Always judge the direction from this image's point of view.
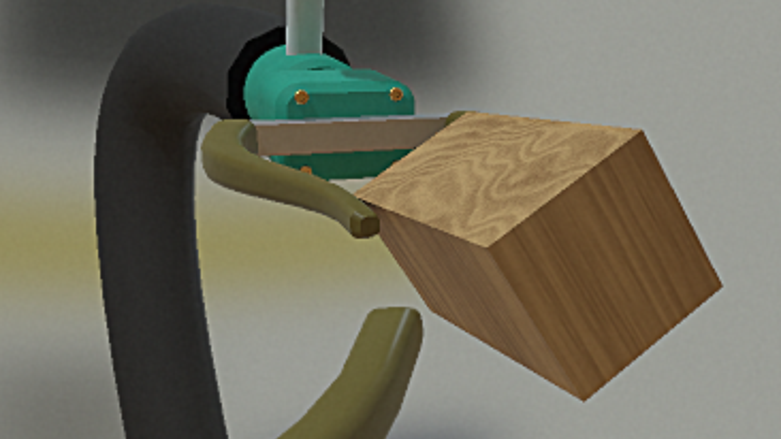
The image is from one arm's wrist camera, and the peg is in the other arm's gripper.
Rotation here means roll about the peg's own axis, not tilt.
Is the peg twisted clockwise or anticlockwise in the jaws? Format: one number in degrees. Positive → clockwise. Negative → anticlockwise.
-31
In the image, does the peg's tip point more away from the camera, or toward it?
Toward
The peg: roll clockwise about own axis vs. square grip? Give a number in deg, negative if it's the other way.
-31
